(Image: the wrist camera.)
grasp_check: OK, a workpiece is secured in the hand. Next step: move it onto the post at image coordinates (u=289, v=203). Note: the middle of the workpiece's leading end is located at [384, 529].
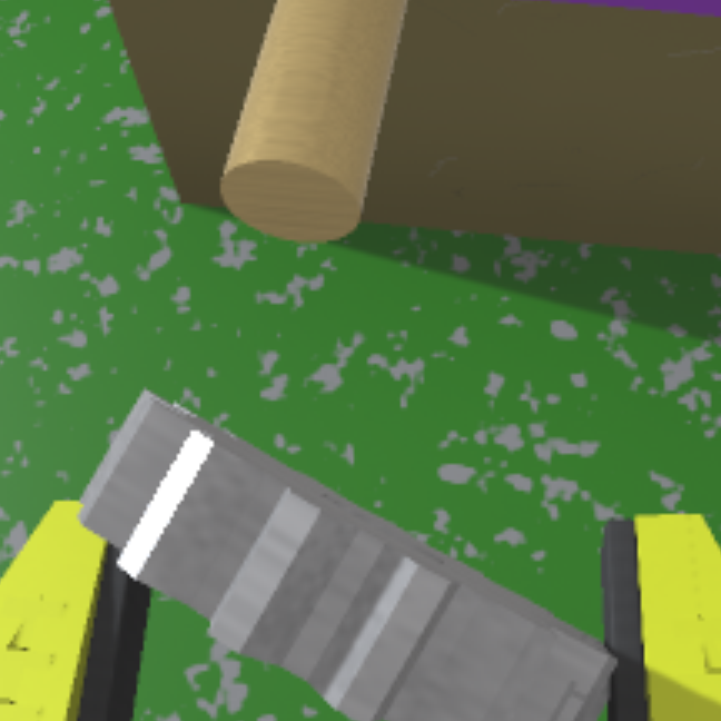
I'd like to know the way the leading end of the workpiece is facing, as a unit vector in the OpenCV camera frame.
[0.48, -0.83, 0.27]

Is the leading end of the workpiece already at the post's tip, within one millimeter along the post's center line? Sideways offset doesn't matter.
no

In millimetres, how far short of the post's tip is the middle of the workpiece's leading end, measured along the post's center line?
15.6 mm

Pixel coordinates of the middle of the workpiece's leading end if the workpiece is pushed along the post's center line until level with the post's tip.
[418, 318]

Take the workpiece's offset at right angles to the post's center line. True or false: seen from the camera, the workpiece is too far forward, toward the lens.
False

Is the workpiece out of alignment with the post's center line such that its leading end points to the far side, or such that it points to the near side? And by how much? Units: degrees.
near side, 21°

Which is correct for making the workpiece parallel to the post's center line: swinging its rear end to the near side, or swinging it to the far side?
near side

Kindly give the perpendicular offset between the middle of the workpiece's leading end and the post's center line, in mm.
15.0 mm
